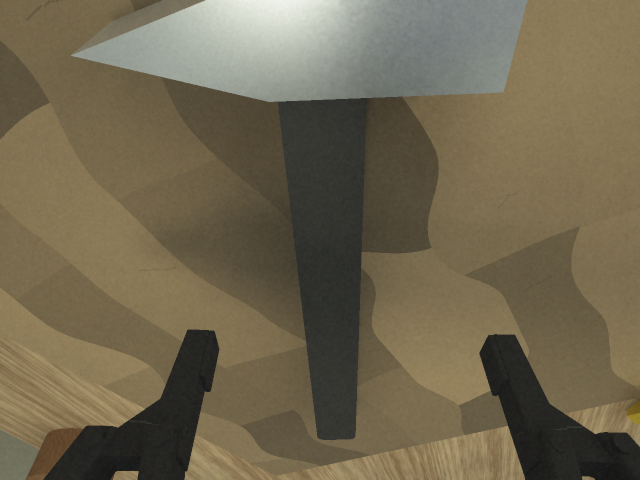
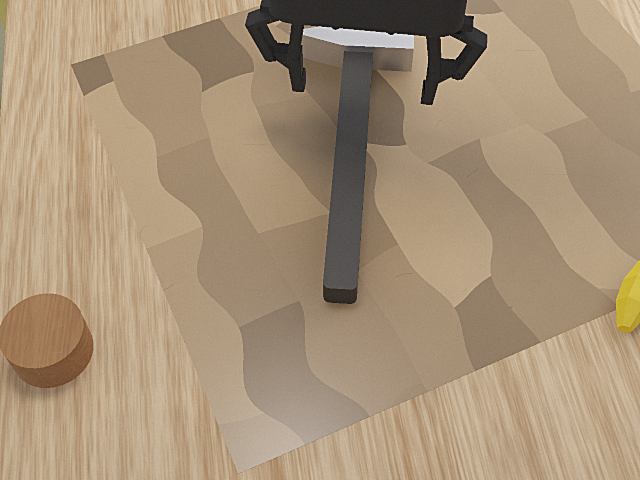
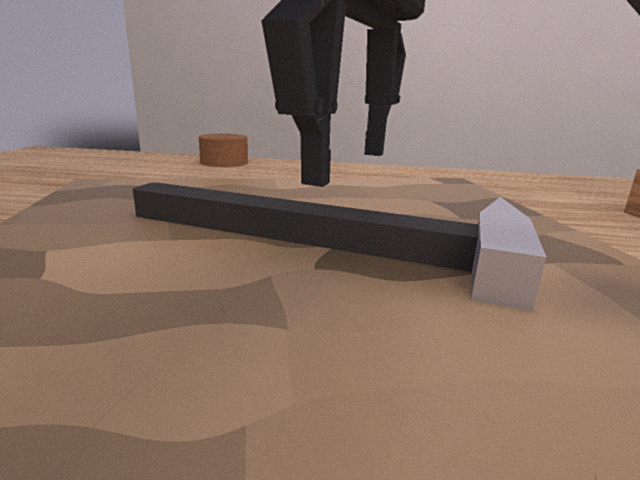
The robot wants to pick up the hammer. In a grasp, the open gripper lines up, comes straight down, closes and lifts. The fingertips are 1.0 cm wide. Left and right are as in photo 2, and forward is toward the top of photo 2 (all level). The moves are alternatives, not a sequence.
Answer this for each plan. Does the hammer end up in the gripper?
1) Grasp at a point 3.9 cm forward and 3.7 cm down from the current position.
Yes
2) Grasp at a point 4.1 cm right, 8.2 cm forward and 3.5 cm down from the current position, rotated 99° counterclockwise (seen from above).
Yes
